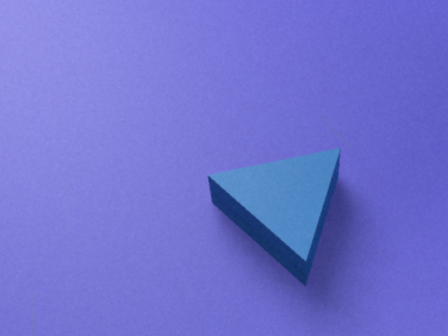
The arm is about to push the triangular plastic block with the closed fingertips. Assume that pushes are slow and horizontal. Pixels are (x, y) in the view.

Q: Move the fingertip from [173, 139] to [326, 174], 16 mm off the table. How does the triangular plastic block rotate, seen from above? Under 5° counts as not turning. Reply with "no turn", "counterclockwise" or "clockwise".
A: clockwise
